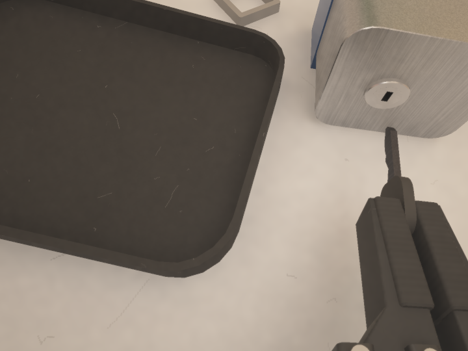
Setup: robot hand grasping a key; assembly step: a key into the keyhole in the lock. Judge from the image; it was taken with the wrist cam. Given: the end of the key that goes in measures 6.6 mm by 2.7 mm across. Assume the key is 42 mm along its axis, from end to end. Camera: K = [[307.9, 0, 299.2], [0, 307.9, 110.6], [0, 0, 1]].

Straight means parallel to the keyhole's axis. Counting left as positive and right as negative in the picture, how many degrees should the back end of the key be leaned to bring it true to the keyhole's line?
-2.5°

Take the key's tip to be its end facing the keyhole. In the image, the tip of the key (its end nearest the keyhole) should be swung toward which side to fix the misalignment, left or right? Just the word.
left

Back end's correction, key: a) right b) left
a

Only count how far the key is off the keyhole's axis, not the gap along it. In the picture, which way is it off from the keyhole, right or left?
left
